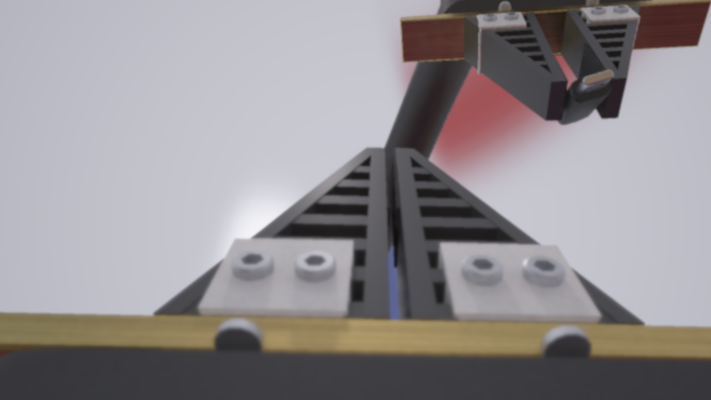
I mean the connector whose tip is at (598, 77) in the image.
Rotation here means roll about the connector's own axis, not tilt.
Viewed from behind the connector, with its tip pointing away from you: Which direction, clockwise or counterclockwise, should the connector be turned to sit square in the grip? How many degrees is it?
counterclockwise, 15 deg

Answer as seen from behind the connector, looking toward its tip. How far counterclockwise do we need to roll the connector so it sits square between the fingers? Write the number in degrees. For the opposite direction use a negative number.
15

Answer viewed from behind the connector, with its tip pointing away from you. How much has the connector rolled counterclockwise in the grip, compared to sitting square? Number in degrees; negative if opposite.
-15

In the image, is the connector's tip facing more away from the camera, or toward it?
toward

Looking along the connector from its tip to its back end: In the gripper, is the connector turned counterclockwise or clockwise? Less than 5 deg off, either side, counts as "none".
counterclockwise
